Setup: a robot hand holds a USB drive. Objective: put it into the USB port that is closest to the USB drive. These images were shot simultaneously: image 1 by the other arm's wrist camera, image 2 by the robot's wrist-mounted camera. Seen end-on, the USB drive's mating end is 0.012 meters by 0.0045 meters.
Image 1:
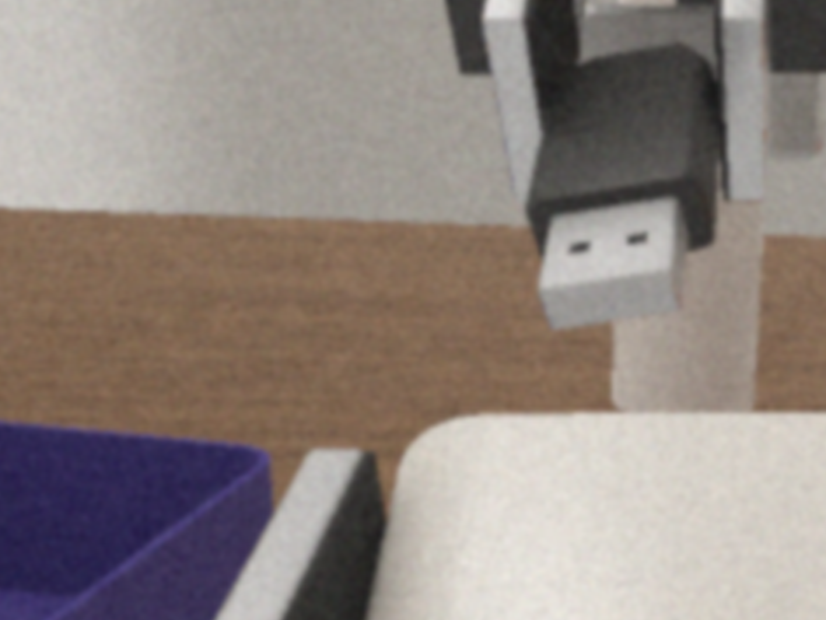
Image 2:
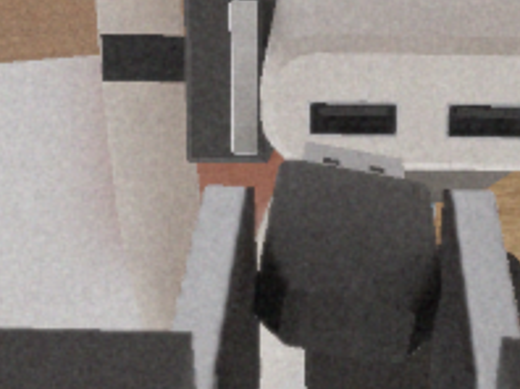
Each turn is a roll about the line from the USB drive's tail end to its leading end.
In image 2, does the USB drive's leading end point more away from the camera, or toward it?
Away
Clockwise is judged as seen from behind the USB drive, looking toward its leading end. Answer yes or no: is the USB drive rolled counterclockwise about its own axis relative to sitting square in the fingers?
No
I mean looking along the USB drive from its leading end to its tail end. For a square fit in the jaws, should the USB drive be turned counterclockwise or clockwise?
Clockwise
